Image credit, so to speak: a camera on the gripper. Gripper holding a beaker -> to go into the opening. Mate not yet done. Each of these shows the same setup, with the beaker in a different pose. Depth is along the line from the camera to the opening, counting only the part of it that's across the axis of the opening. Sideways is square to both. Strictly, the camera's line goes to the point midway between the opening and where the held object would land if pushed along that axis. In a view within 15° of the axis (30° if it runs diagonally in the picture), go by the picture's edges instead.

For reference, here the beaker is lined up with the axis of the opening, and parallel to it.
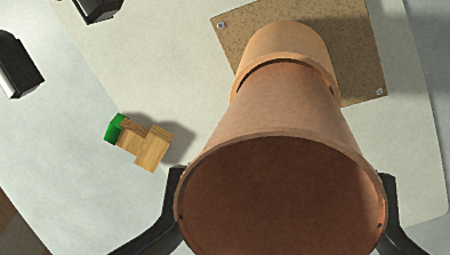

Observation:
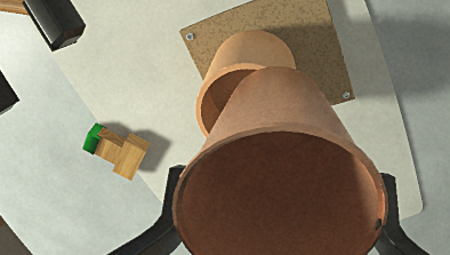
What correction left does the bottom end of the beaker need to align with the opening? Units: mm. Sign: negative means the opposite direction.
13.8
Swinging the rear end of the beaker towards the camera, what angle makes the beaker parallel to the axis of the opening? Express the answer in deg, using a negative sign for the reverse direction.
-2
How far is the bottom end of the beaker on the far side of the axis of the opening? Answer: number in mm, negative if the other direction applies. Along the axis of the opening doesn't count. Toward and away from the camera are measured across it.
-5.6
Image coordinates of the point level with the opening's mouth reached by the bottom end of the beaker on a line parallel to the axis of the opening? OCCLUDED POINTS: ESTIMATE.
(277, 105)

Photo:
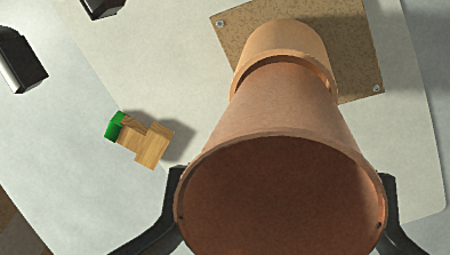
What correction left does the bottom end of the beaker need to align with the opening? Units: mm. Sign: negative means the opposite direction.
0.0
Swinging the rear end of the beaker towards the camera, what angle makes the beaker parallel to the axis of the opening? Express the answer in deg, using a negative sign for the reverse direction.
0
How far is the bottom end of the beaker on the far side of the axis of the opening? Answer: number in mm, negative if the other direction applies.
0.3
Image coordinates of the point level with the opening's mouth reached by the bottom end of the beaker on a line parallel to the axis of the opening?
(283, 101)

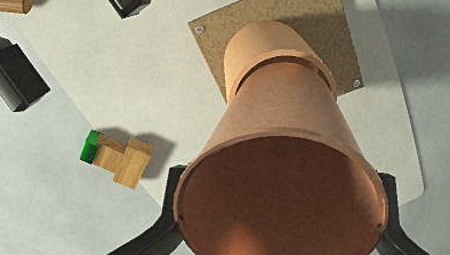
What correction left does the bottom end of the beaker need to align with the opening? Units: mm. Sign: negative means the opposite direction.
-0.5
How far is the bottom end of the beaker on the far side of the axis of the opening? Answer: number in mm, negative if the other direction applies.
0.4
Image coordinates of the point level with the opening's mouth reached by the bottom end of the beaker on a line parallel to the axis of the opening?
(283, 103)

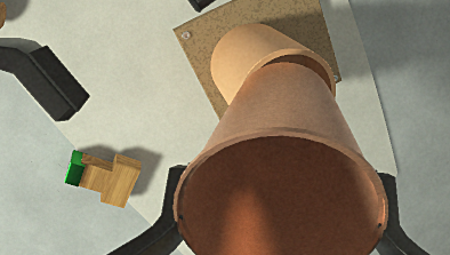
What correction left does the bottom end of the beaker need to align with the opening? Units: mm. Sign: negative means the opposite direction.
-4.1
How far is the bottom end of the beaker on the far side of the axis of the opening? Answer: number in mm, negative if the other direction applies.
-4.3
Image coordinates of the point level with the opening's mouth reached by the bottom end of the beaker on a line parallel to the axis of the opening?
(277, 100)

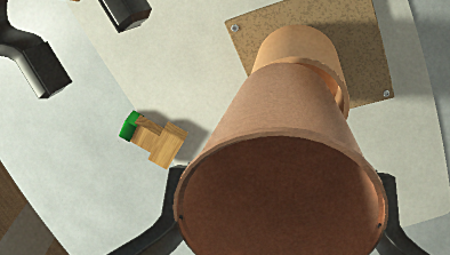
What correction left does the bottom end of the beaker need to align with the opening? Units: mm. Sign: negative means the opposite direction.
-5.6
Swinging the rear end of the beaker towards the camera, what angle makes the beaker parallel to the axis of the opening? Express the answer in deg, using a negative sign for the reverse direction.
-1
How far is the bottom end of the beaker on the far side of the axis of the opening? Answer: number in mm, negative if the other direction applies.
-4.7
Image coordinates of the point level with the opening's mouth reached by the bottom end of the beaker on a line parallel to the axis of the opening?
(285, 97)

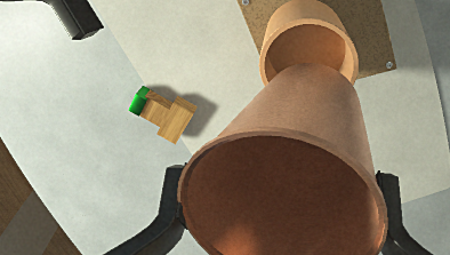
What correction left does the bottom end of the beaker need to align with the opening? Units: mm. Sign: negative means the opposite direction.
-1.3
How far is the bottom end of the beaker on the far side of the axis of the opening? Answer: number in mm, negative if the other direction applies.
8.8
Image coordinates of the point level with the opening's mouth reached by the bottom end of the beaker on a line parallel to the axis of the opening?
(308, 82)

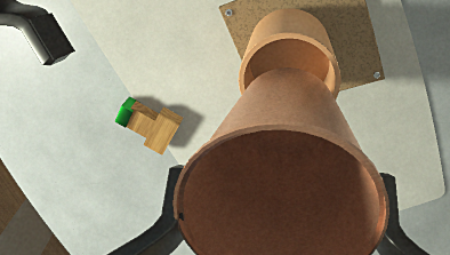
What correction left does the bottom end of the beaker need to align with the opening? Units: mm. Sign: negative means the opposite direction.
-0.6
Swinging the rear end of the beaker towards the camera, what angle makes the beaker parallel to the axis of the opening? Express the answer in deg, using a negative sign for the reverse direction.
-3
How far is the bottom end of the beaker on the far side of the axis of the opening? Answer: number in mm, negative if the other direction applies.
6.3
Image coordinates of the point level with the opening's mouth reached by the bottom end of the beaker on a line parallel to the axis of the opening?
(288, 93)
